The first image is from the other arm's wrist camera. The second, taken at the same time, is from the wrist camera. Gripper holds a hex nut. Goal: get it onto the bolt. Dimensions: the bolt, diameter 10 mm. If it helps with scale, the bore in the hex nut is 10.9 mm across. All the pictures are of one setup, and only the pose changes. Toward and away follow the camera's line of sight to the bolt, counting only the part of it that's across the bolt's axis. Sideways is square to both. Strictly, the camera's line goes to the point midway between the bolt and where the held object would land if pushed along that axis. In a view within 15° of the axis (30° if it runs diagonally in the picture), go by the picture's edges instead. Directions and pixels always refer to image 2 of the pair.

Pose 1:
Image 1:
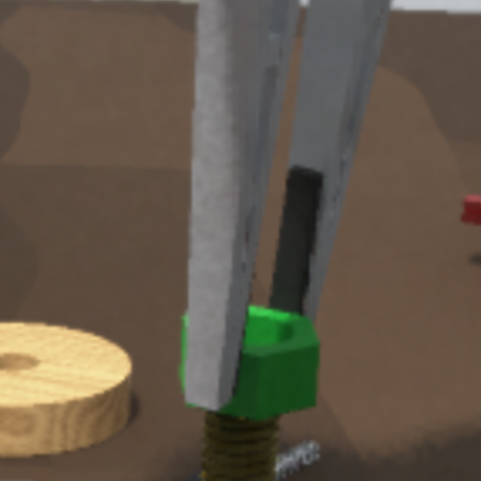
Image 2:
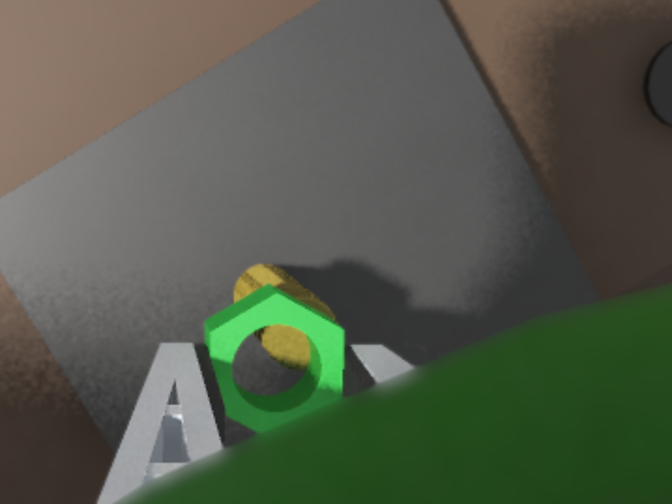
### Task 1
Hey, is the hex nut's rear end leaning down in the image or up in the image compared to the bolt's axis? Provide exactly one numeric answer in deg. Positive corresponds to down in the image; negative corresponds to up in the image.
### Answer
+1

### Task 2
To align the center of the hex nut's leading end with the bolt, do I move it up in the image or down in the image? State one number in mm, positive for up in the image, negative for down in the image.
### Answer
+3

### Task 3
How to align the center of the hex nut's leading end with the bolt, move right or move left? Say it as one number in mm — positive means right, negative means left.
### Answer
+4

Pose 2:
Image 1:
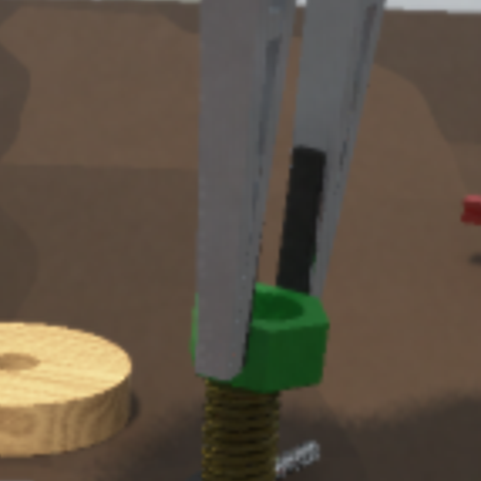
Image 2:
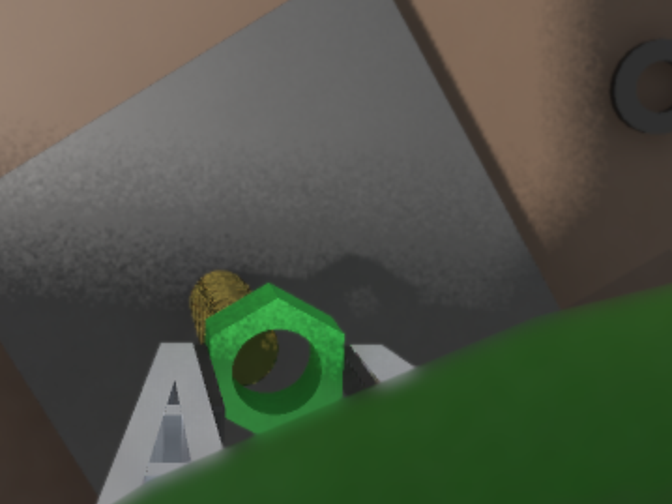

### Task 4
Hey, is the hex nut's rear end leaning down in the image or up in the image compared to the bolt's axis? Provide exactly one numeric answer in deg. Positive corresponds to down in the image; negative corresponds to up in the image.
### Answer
+4

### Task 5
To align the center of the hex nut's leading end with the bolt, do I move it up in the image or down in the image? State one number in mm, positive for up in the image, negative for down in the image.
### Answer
0

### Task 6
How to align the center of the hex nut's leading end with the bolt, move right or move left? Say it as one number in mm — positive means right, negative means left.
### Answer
-3

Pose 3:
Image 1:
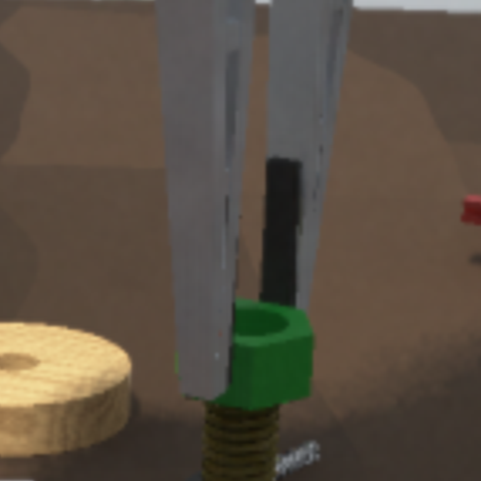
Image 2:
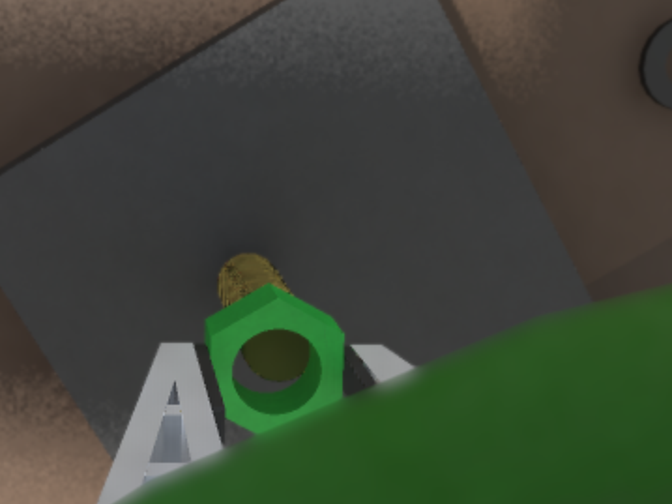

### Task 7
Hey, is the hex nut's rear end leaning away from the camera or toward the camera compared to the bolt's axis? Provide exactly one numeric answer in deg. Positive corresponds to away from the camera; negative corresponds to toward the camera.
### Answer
0

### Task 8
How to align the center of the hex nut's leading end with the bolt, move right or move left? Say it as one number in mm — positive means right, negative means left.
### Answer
+2

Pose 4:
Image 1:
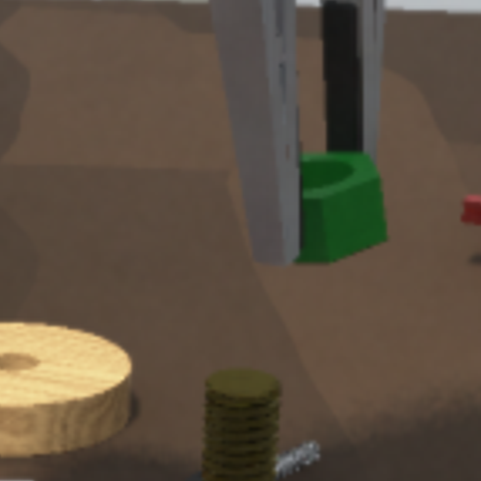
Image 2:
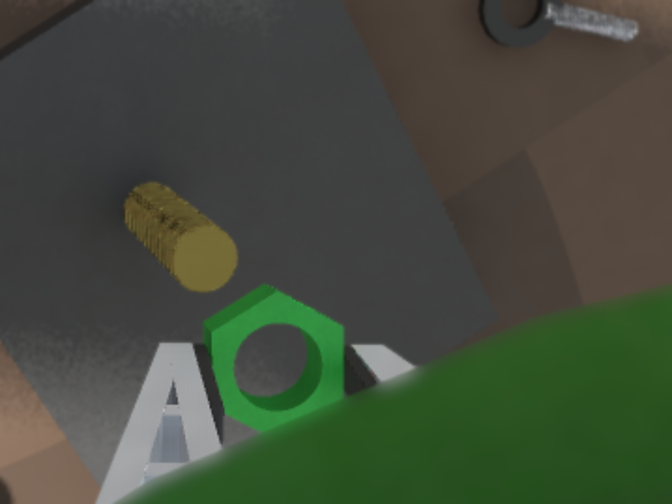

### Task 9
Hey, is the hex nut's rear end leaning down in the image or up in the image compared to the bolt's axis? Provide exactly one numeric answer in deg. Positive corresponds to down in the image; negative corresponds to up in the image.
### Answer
-8

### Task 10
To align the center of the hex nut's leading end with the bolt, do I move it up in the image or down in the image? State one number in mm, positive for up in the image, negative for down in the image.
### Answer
+8

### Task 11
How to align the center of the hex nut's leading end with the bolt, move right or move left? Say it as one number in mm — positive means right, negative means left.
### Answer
-3

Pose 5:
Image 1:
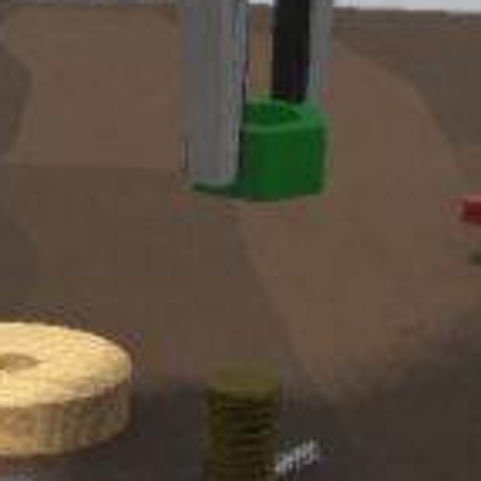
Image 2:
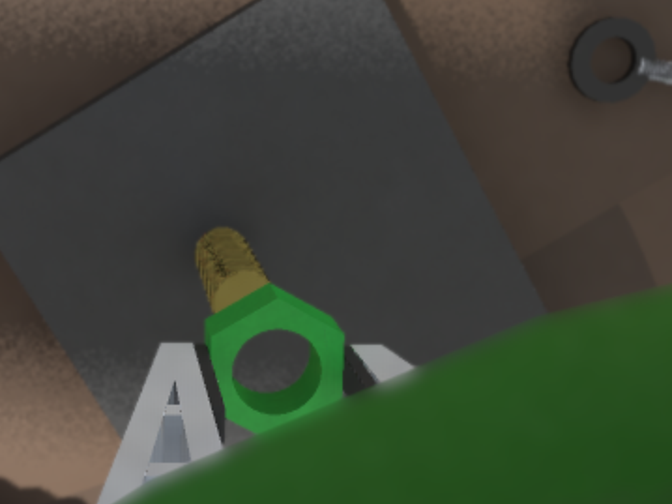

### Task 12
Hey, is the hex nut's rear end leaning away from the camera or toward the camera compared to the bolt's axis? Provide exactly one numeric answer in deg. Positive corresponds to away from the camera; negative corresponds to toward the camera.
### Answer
0

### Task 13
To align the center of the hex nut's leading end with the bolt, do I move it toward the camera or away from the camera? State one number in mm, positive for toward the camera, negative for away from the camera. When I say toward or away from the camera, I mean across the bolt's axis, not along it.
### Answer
0

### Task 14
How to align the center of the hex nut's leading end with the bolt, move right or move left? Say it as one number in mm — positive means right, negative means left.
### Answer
0
